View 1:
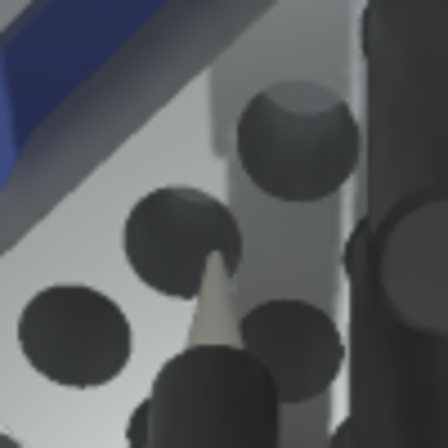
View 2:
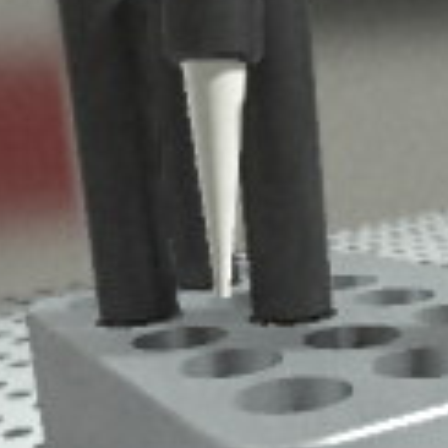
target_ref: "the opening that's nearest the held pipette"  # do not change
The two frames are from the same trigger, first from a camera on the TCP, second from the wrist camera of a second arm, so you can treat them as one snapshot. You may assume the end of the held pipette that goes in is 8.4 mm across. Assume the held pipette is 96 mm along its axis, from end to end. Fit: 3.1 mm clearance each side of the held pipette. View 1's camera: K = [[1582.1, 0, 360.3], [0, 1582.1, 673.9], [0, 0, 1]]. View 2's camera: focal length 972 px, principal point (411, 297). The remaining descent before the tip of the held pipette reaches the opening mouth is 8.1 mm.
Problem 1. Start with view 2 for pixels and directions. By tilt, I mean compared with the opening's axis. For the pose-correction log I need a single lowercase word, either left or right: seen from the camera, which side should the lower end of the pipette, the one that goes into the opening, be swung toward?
right

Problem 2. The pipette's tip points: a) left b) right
a

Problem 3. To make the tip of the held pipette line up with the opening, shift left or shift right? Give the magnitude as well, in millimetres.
0.0 mm

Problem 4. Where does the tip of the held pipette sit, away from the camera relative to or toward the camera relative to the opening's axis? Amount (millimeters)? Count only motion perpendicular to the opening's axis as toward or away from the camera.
5.0 mm away
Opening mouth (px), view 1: (182, 243)
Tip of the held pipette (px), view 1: (215, 257)
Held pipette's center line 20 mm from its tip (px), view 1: (215, 340)
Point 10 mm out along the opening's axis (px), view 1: (174, 278)
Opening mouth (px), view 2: (229, 362)
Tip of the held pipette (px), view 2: (222, 297)
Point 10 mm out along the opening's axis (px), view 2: (222, 290)
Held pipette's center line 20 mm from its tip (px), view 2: (217, 151)
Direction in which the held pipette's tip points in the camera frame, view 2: [0.01, 0.99, 0.15]
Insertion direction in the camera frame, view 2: [0.06, 0.98, 0.21]
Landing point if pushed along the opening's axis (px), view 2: (228, 353)
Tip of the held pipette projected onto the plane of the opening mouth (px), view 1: (220, 230)

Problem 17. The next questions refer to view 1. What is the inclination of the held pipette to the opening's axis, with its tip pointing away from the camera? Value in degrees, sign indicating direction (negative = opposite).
-1.6
